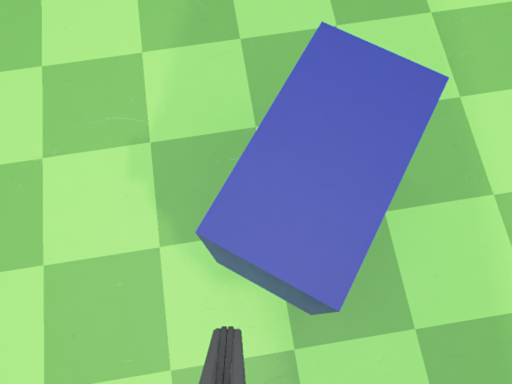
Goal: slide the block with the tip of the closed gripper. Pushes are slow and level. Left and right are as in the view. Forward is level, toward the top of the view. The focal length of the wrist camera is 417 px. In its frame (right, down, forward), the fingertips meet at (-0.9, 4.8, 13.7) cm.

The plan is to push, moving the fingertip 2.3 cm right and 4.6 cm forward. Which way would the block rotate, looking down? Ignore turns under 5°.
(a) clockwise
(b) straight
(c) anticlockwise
b

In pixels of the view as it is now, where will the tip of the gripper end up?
(295, 204)

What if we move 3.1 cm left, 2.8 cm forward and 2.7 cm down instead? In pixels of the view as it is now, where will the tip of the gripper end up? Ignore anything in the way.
(159, 264)

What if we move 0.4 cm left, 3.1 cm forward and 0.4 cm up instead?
(218, 242)

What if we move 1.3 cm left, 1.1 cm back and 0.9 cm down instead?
(192, 373)

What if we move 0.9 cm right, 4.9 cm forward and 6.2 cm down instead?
(255, 232)

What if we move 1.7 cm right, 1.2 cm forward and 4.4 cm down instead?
(274, 307)

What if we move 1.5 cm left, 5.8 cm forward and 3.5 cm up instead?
(172, 132)

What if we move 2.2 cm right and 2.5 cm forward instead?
(292, 263)
